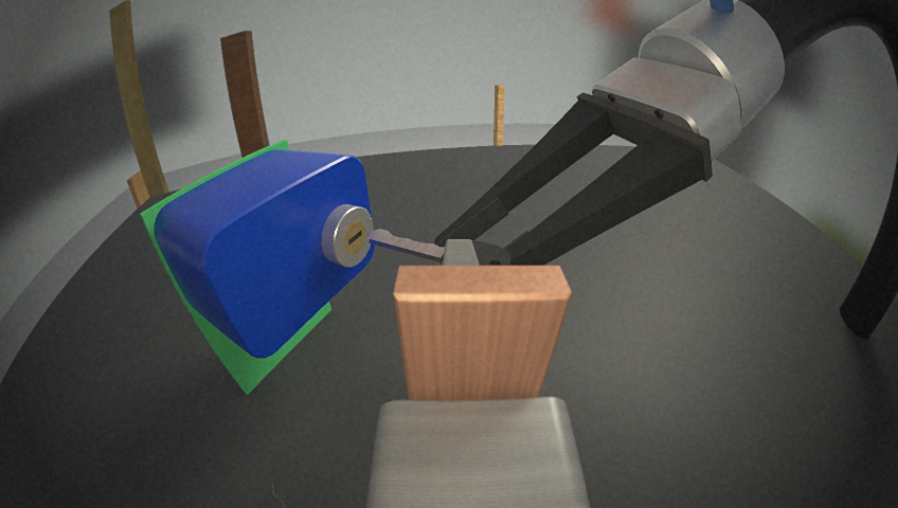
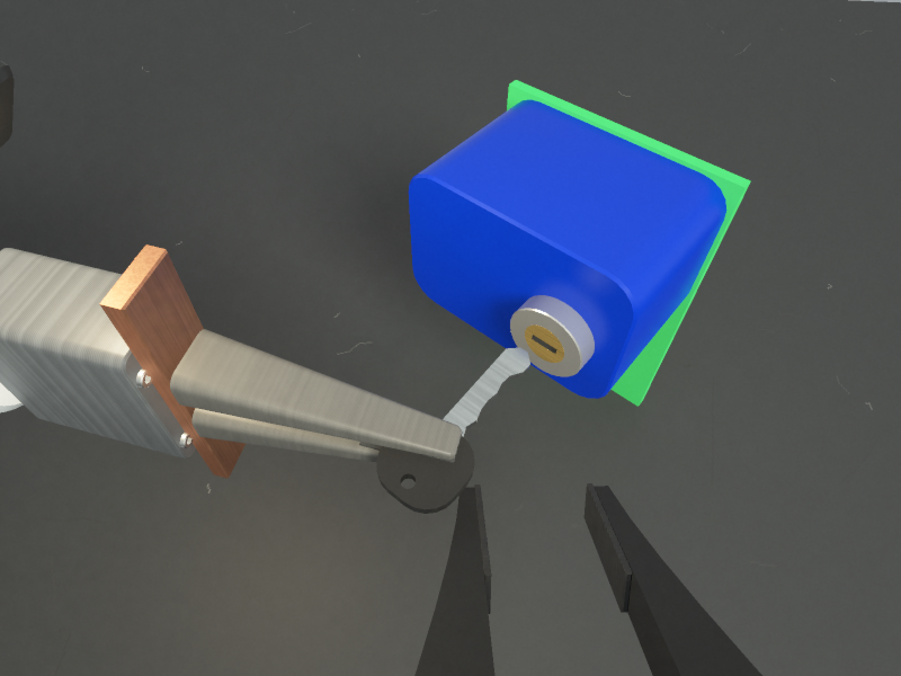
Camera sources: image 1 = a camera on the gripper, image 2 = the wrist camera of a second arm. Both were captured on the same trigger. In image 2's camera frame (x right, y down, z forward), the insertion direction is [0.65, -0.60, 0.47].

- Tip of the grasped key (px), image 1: (369, 234)
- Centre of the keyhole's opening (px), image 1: (355, 237)
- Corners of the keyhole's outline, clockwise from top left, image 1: (348, 240), (361, 230), (362, 235), (349, 245)
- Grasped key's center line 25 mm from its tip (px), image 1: (423, 248)
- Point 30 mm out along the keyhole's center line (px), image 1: (414, 254)
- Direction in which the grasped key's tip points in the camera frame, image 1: [-0.92, -0.24, 0.33]
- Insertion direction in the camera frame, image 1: [-0.90, -0.24, 0.37]
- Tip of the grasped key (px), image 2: (523, 351)
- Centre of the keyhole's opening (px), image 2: (544, 344)
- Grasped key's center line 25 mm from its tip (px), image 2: (473, 409)
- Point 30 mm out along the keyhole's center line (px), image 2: (484, 407)
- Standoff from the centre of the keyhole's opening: 0.97 cm
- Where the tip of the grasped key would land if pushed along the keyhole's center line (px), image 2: (542, 332)
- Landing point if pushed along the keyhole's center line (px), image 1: (351, 229)

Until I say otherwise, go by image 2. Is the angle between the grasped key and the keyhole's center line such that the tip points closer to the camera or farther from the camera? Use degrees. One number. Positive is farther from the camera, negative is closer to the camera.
-1

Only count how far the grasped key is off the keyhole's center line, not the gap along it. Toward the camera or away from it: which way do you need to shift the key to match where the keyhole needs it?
Away

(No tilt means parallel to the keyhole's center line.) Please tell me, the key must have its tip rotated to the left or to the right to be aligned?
To the right.
